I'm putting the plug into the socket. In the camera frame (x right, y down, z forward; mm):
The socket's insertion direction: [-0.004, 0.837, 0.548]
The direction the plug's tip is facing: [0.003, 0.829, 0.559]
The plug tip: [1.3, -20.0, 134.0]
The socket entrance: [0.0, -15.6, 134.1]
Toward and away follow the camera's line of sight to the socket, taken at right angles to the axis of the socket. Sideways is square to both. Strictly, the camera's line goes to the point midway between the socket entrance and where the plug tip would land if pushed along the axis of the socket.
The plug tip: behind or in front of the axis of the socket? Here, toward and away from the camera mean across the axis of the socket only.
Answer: Behind

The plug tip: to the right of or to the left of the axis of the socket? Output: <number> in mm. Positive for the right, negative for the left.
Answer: 1.2

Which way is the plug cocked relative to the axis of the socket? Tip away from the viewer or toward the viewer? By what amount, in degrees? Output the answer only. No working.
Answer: Away, 0.8°

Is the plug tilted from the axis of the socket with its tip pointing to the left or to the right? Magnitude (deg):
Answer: Right, 0.4°
